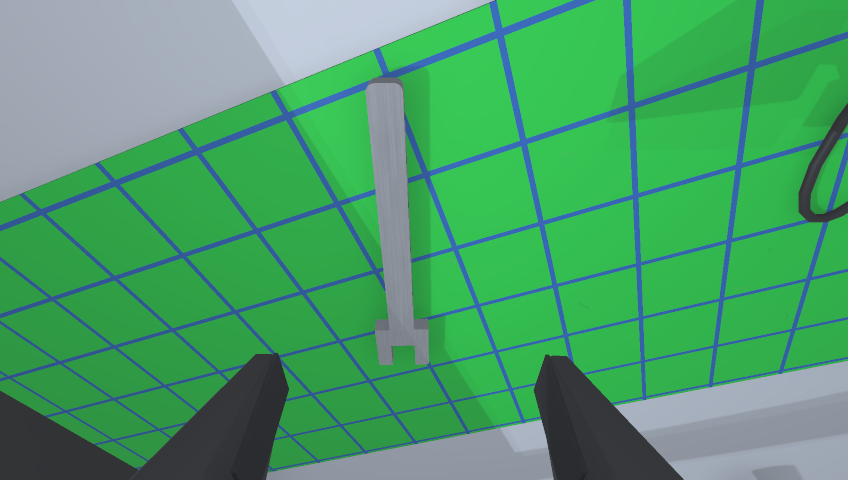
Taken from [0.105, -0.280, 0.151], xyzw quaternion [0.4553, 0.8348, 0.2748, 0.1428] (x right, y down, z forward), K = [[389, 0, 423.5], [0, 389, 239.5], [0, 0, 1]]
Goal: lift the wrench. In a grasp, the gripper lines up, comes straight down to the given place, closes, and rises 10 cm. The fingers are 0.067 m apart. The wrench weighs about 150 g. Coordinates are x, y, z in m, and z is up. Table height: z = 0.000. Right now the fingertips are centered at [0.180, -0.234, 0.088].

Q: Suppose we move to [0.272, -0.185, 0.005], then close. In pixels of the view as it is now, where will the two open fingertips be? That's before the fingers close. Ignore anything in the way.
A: [345, 356] and [458, 357]

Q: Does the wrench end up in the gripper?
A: Yes.
